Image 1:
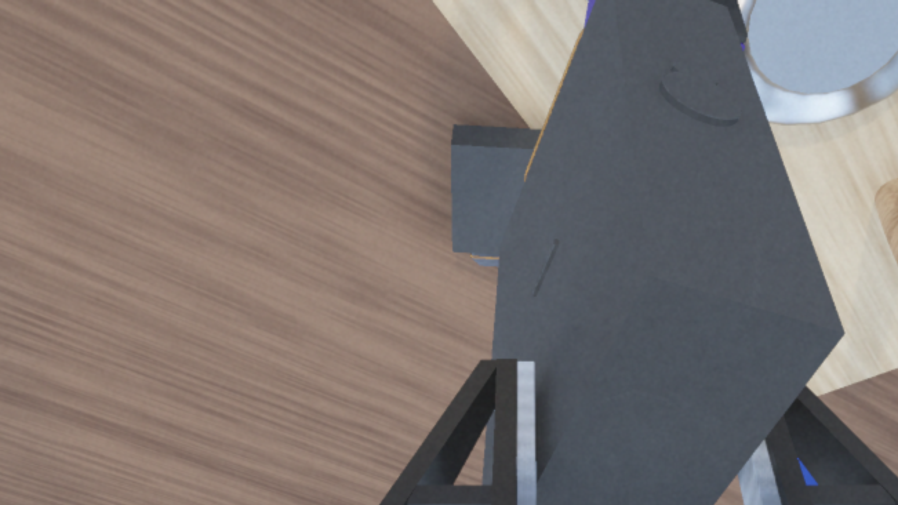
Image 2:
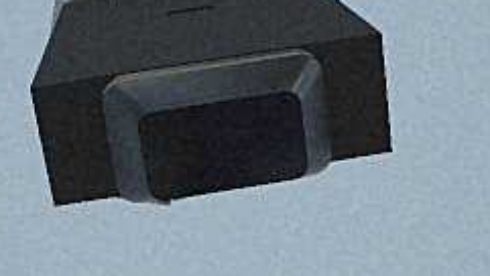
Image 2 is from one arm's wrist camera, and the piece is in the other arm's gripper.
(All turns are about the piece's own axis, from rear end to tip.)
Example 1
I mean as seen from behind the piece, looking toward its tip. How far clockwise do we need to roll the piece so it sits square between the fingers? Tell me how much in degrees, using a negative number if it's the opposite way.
-19
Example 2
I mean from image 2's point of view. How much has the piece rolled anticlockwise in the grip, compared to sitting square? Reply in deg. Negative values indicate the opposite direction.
19
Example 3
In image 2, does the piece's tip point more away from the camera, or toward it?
Toward
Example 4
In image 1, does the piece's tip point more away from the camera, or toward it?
Away
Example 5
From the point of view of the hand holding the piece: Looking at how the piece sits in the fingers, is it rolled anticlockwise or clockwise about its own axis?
Clockwise
